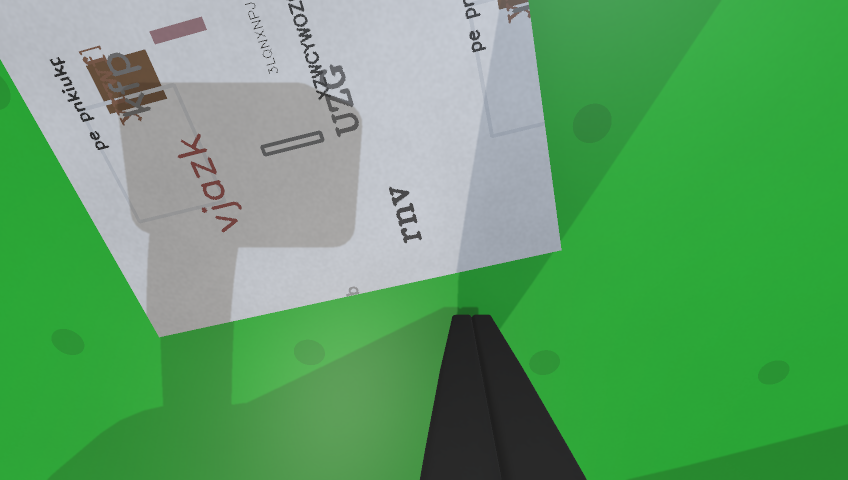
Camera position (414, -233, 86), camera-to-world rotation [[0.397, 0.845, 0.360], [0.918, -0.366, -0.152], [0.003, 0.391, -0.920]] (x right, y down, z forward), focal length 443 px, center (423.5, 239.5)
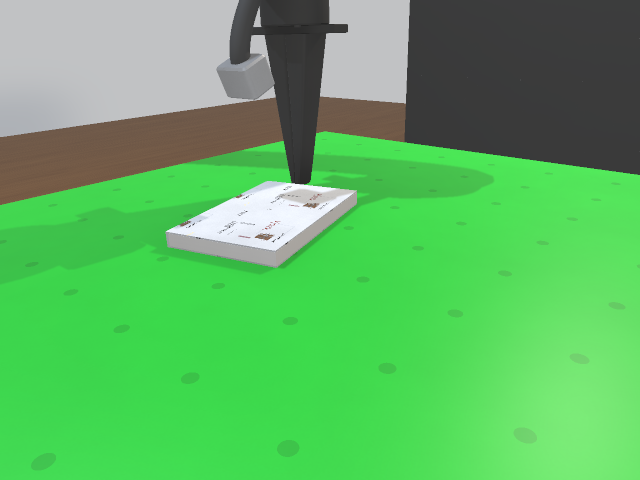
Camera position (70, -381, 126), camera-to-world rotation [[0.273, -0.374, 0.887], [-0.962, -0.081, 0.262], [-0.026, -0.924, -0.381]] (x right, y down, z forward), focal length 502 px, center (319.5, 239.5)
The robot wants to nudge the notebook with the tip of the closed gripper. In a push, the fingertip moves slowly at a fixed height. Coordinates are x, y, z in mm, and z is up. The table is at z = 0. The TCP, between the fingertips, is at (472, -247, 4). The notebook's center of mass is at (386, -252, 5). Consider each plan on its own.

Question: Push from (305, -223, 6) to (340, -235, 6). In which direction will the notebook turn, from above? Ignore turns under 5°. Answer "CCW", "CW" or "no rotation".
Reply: no rotation

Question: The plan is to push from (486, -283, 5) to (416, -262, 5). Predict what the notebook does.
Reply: It slides along with almost no turn.

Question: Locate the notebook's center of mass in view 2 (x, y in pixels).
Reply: (271, 216)

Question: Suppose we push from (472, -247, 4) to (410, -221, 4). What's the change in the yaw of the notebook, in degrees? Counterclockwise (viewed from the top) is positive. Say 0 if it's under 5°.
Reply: 23

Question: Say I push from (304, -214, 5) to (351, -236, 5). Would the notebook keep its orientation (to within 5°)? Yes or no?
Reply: Yes

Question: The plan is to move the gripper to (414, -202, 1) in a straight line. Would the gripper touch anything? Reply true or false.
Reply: true

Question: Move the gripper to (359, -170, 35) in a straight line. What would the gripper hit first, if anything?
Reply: The notebook

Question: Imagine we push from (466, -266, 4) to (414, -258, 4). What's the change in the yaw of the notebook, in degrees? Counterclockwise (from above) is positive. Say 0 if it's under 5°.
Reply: 0

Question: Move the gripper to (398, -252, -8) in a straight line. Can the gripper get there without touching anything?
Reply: No.

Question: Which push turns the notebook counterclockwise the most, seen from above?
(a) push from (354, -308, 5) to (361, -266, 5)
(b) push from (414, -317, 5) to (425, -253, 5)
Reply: (b)
